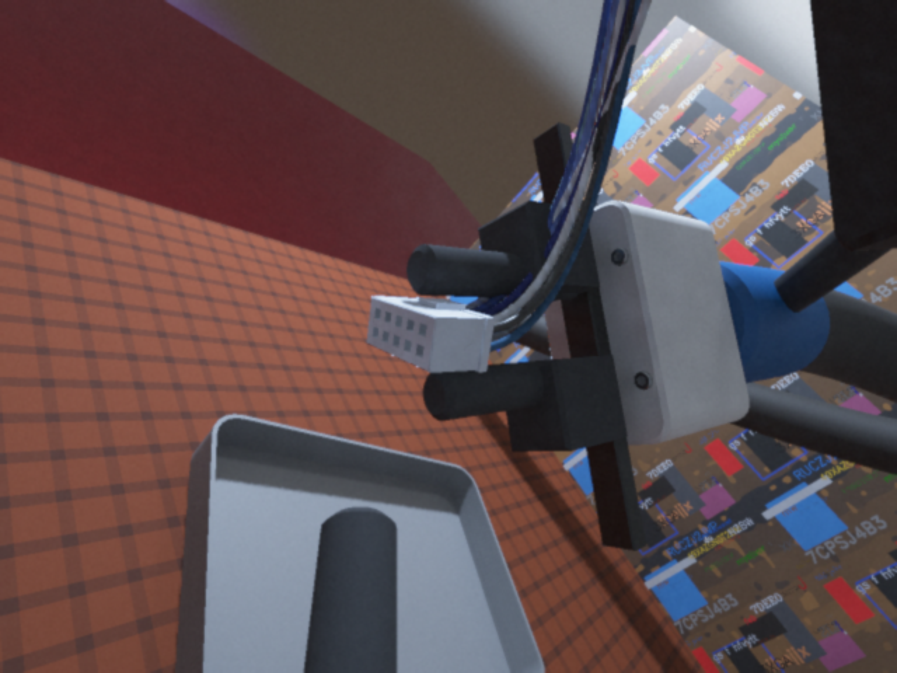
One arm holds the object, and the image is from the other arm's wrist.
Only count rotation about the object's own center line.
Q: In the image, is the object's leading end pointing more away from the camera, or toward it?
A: toward
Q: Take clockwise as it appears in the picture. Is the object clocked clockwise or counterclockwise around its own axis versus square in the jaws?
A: clockwise
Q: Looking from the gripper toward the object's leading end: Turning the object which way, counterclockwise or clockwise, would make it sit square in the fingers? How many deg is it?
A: 24° clockwise
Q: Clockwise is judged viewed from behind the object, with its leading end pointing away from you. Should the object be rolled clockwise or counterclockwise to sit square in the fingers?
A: clockwise
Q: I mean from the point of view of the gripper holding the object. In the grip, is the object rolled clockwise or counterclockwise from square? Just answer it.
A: counterclockwise
